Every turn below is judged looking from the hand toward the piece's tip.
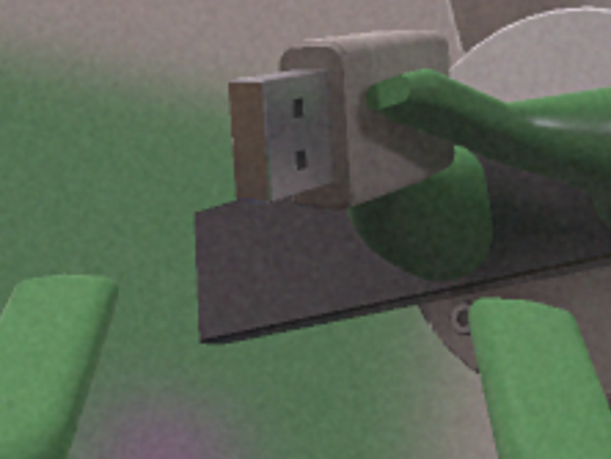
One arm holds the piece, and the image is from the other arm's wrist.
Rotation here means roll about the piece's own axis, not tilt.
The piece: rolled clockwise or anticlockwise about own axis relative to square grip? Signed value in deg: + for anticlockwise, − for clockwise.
16
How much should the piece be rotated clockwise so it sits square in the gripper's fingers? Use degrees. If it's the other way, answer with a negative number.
16
